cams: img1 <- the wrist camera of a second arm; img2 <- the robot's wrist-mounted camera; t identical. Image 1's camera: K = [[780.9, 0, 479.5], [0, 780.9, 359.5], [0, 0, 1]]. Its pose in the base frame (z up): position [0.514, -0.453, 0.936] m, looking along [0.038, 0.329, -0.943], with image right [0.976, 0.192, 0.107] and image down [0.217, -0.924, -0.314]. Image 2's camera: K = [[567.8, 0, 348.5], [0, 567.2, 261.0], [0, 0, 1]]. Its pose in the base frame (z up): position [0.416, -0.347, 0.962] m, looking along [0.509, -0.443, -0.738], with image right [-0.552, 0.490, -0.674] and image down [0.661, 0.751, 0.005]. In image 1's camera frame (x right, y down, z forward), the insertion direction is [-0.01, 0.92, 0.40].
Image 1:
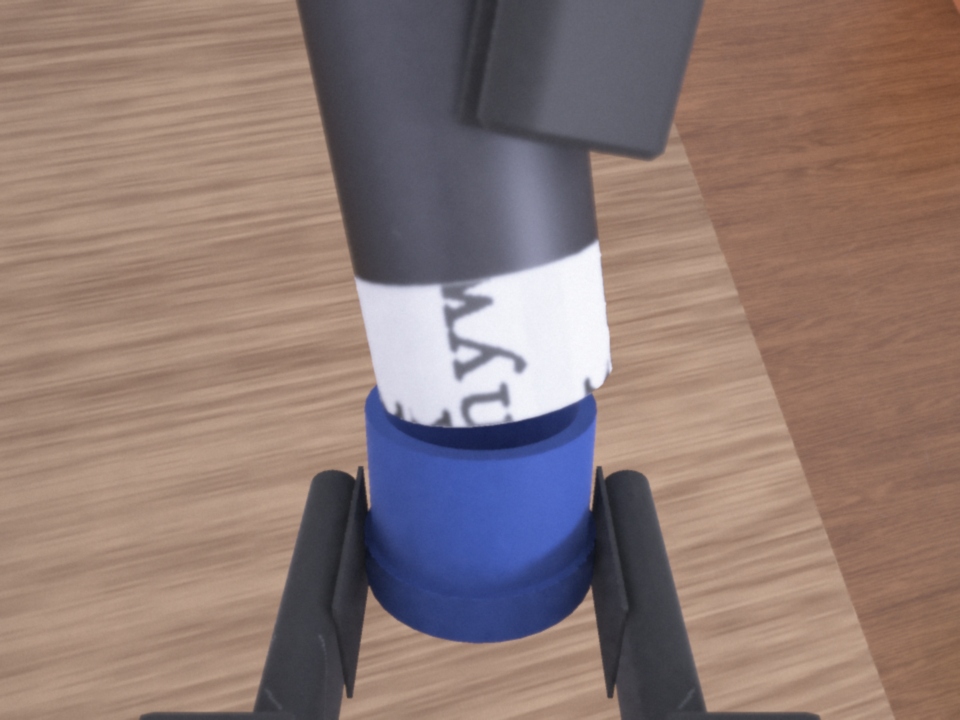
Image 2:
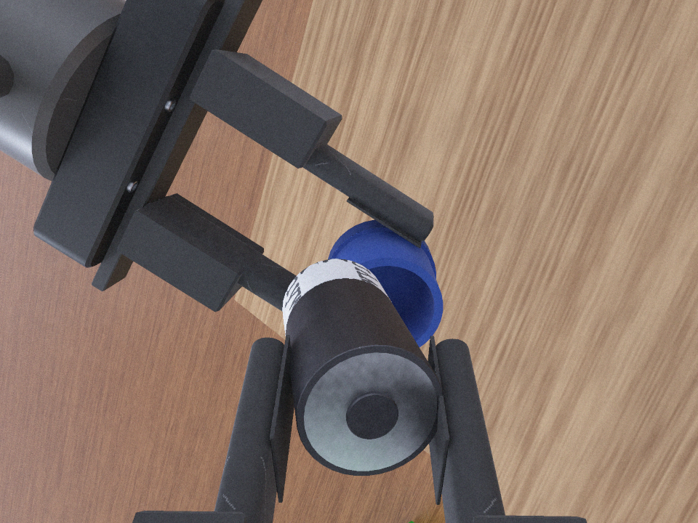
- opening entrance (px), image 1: (480, 401)
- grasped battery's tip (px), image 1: (495, 377)
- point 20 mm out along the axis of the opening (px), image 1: (481, 290)
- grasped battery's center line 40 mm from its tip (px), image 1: (449, 83)
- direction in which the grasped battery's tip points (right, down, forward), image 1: [0.15, 0.93, 0.33]
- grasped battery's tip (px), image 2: (334, 307)
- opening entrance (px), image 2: (386, 309)
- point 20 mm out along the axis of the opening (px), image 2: (390, 340)
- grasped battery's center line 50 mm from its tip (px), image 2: (362, 388)
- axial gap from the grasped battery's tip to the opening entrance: 13.6 mm
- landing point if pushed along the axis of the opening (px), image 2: (334, 288)
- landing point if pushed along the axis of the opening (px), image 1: (494, 460)
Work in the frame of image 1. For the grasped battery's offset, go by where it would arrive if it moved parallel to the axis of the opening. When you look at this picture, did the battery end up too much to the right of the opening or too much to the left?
right
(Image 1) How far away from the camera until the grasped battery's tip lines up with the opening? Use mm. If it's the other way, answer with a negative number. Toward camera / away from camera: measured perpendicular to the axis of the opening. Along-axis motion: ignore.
19.6
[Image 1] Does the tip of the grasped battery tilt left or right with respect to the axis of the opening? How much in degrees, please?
right, 9°
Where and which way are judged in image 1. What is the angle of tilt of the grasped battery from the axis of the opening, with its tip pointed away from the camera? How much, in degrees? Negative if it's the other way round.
-4
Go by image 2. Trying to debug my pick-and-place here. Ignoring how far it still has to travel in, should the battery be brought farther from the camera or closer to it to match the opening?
Farther
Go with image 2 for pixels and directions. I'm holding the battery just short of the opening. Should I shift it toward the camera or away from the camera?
I should shift it away from the camera.
